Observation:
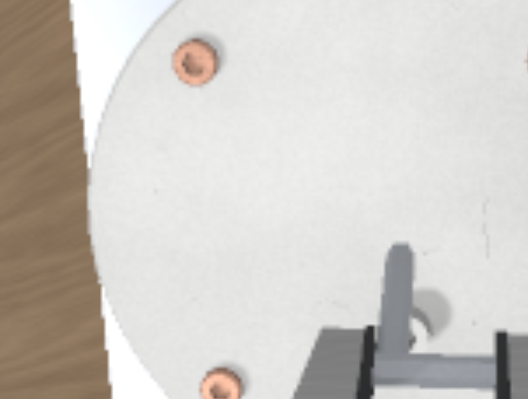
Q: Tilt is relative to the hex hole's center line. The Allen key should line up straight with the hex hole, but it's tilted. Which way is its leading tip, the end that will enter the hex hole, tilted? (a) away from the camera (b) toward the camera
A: b
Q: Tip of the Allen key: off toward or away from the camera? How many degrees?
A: Toward, 4°
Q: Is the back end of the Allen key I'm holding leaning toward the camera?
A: No.
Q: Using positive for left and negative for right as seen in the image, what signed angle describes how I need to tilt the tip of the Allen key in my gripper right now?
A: -5°
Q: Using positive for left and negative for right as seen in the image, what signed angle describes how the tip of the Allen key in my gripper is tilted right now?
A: 5°
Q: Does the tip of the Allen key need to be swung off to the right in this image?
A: Yes.
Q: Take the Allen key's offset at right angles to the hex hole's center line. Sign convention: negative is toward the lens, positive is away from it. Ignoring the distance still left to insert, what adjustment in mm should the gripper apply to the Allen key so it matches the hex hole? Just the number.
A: 19.7
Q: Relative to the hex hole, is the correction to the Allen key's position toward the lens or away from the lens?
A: Away from the lens
